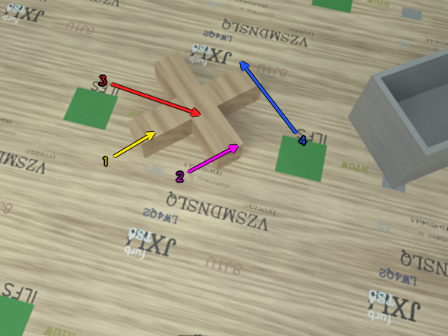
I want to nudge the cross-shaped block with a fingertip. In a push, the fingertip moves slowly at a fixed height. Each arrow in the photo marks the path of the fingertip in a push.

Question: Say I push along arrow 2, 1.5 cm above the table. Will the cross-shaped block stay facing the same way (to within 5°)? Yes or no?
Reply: No
